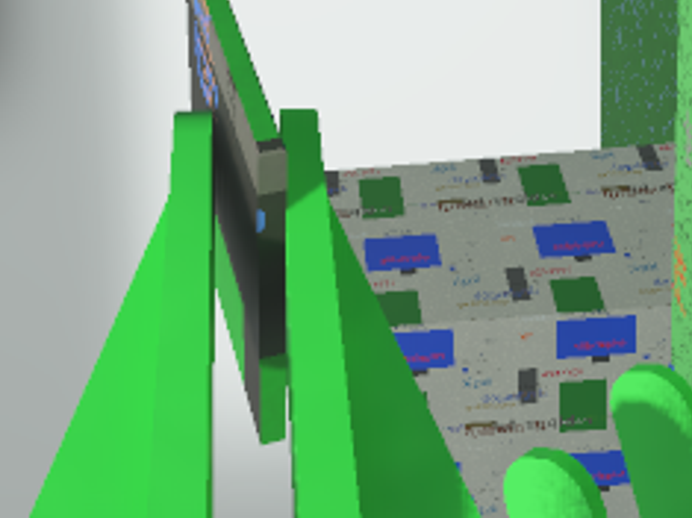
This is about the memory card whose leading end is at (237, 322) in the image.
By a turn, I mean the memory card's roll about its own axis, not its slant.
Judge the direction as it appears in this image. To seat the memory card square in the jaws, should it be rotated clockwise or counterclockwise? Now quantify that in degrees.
clockwise, 13 degrees
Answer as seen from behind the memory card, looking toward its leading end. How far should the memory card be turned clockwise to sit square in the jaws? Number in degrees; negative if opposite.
13
